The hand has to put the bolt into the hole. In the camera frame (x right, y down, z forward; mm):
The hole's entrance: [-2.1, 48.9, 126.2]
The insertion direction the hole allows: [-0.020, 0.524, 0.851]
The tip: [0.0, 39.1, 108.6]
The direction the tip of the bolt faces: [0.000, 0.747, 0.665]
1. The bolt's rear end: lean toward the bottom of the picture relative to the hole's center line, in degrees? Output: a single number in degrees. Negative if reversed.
-16.7
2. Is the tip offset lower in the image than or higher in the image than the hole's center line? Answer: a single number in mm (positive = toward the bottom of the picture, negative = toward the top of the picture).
0.9
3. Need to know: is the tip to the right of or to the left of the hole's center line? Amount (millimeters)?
1.7 mm right
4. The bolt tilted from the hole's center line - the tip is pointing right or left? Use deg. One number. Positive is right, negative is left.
1.1
